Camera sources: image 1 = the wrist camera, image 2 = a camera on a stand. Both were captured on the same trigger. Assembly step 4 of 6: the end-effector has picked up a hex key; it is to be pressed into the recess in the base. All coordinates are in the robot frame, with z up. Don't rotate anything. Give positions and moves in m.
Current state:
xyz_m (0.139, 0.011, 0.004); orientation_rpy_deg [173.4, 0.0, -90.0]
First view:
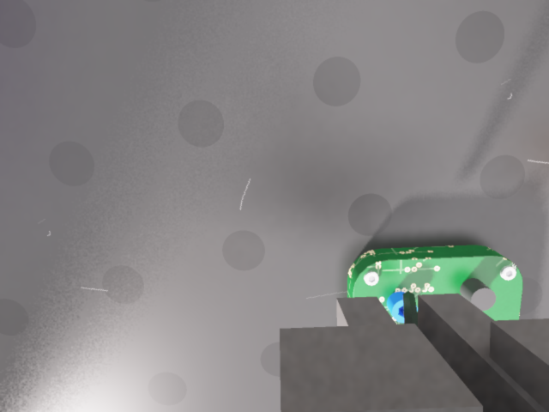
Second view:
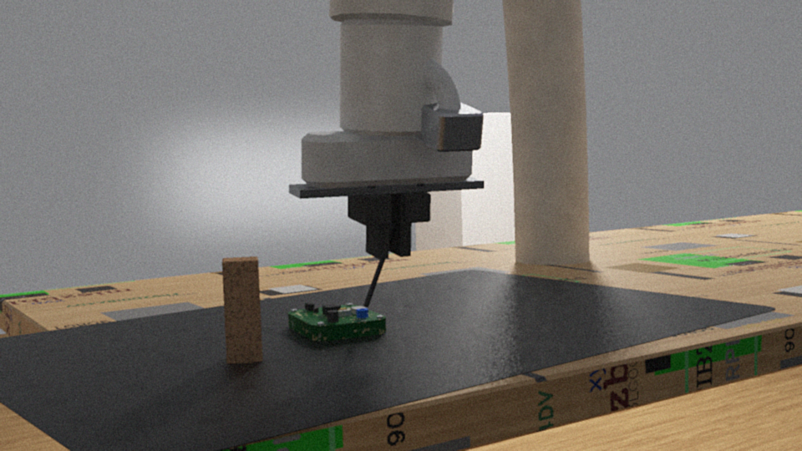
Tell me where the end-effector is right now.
(0.139, 0.011, 0.004)
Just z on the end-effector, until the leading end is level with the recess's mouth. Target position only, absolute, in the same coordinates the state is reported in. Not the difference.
(0.139, 0.011, 0.001)
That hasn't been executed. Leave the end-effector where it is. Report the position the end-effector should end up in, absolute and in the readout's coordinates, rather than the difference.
(0.139, 0.011, 0.004)
